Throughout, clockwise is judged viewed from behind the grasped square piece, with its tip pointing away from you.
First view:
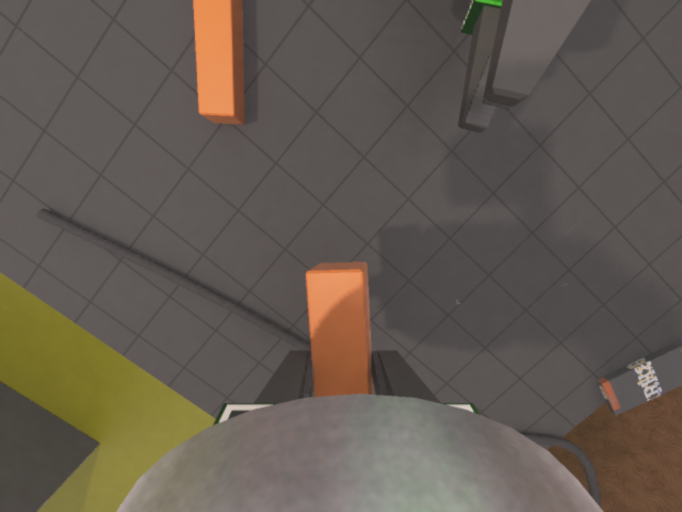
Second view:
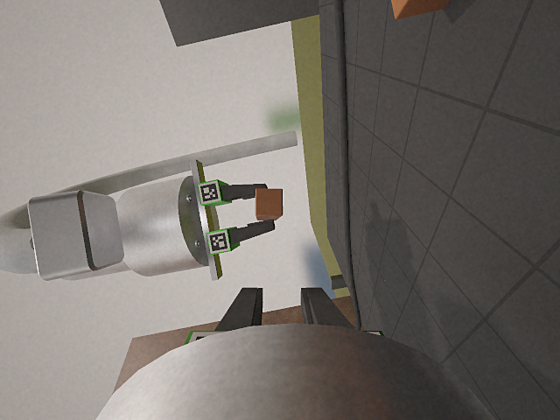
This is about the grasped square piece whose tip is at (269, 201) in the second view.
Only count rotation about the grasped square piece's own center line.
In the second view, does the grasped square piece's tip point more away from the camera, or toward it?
Toward
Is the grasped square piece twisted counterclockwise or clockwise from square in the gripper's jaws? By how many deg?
11° counterclockwise
